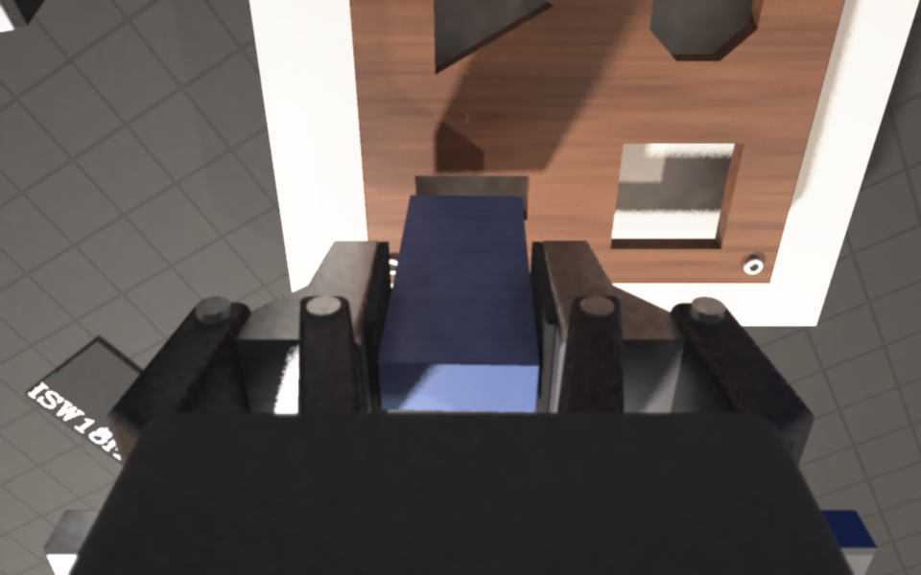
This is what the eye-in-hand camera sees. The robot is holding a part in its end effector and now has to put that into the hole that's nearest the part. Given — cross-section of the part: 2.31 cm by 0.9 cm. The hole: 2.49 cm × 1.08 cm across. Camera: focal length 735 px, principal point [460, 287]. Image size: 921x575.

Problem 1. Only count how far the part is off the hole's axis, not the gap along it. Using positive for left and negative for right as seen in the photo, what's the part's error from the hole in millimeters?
+1.4 mm
